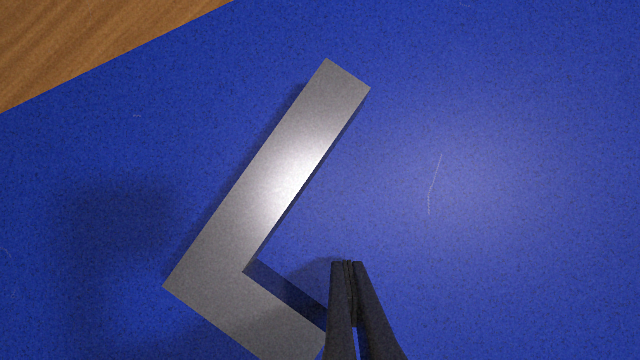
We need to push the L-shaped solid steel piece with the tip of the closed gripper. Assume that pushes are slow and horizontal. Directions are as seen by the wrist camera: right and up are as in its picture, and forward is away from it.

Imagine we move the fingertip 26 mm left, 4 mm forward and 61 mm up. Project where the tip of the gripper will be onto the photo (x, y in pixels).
(282, 122)

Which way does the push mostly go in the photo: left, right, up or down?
up

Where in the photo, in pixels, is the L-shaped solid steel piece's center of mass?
(274, 220)

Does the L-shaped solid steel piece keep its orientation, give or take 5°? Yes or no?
No
